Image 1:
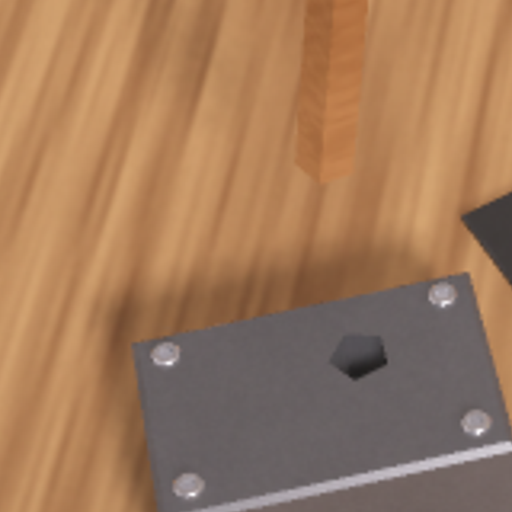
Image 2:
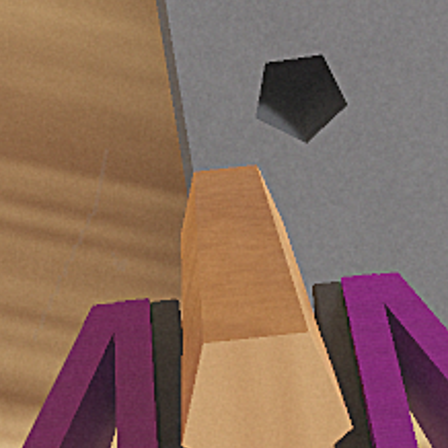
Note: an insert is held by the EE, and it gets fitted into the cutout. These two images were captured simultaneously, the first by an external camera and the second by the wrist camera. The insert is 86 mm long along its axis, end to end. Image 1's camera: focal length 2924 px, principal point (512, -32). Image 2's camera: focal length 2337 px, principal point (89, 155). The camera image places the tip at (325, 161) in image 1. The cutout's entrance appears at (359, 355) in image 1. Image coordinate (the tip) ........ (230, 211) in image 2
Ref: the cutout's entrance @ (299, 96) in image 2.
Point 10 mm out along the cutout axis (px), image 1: (352, 316)
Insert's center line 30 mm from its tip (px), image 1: (335, 31)
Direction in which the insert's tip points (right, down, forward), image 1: [-0.10, 0.70, 0.71]
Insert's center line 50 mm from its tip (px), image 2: (245, 300)
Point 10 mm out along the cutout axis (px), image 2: (300, 119)
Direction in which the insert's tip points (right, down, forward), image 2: [0.04, -0.10, 0.99]
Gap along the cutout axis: 40 mm
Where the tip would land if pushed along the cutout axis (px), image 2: (235, 104)
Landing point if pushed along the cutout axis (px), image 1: (353, 323)
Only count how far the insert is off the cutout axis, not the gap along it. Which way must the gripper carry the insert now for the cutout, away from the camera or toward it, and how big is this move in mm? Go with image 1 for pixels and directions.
Toward the camera, 7 mm.
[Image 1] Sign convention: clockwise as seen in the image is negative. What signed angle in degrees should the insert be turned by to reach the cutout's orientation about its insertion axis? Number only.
2.4
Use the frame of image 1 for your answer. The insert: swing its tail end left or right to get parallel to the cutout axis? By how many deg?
Left, 9.1°
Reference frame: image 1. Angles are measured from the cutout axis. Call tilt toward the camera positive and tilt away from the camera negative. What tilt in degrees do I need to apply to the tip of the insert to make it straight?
+3.1°
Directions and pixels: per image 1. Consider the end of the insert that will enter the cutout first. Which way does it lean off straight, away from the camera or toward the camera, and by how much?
Away from the camera, 3.1°
